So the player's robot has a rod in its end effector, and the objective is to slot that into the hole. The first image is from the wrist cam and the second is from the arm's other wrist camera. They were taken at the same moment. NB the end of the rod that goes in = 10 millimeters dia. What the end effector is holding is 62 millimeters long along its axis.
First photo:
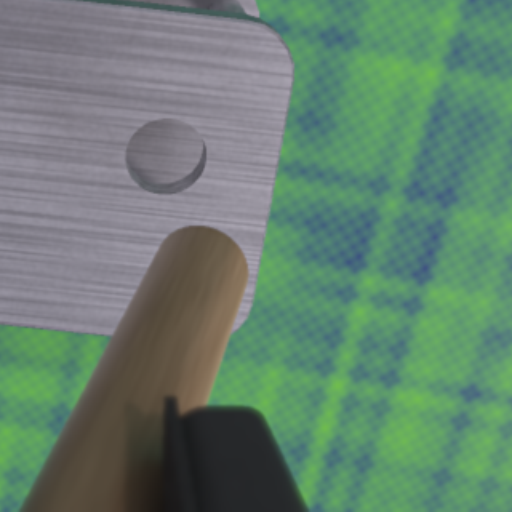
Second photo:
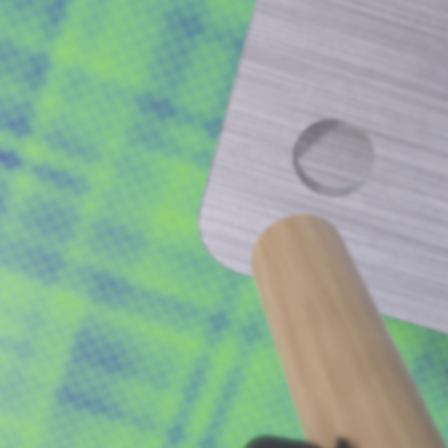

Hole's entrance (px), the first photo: [165, 156]
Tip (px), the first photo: [201, 269]
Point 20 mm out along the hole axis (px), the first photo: [182, 220]
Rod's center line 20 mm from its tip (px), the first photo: [160, 363]
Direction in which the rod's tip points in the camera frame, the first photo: [0.30, -0.26, 0.92]
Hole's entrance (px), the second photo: [333, 158]
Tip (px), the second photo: [298, 257]
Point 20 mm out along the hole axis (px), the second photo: [317, 214]
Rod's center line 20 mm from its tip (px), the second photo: [339, 359]
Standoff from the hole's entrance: 32.4 mm
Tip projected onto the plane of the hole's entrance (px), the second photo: [328, 157]
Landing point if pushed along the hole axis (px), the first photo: [171, 156]

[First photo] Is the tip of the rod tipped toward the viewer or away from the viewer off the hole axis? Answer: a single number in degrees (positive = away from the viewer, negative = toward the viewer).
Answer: 5

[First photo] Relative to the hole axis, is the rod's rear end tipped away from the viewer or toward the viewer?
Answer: Toward

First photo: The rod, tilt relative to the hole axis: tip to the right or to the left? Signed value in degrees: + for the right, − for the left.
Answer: 17

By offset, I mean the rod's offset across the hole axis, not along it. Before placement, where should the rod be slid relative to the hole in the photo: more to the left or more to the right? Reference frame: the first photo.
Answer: It should be slid more to the left.

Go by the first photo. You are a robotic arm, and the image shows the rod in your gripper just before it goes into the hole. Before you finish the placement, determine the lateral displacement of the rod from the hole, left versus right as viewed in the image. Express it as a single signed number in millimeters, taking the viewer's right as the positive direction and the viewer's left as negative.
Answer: +0.7 mm
